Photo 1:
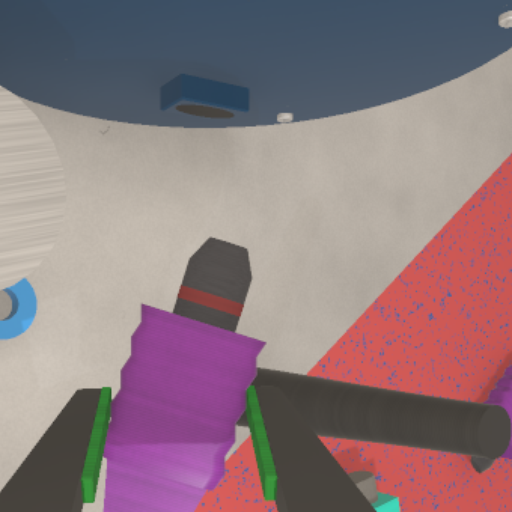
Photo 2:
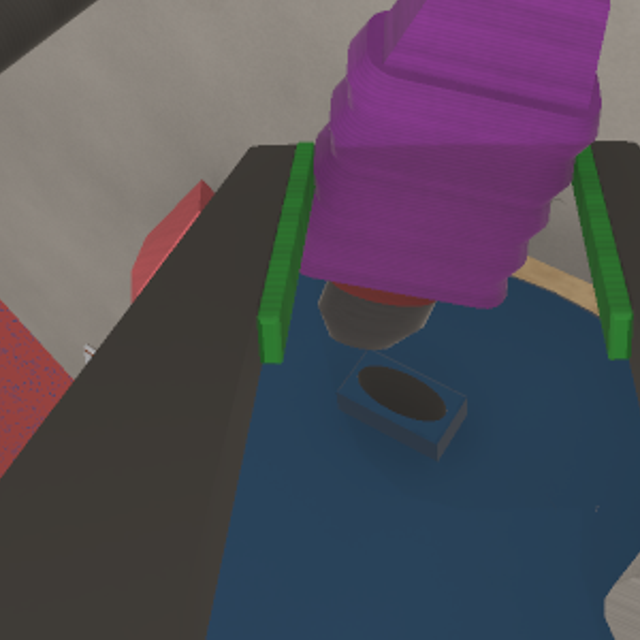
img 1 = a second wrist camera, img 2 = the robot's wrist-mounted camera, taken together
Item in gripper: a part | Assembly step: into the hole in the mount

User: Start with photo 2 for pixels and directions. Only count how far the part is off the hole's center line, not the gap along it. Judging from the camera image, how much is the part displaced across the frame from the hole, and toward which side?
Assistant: 4.9 mm toward the left
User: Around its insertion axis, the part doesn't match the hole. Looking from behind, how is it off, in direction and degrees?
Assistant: Counter-clockwise by 30.2°
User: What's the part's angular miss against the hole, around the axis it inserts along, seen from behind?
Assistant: 30.2 degrees counterclockwise
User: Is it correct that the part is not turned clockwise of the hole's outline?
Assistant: Yes
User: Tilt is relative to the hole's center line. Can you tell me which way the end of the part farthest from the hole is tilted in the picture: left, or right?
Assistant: Right
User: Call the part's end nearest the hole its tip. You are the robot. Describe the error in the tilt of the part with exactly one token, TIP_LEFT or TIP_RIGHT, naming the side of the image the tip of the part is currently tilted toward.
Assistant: TIP_LEFT
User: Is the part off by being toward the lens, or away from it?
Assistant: Toward the lens, 9.8 mm.
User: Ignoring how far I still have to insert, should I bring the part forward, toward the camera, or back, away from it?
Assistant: I should bring it back.
